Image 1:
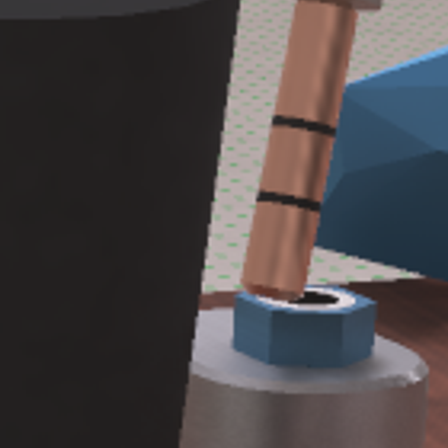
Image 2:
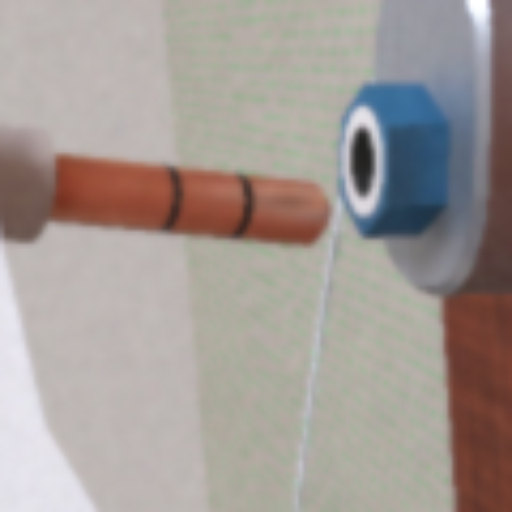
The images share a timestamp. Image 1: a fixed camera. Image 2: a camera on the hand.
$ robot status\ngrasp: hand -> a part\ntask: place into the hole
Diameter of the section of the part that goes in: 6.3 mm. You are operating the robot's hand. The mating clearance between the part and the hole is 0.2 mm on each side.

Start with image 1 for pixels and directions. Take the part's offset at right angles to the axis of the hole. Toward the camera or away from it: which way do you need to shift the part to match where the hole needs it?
Away

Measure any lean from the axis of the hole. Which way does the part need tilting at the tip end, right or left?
Right

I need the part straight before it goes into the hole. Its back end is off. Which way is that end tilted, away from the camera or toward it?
Away from the camera.

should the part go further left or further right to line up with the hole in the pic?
further right

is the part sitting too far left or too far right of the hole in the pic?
too far left
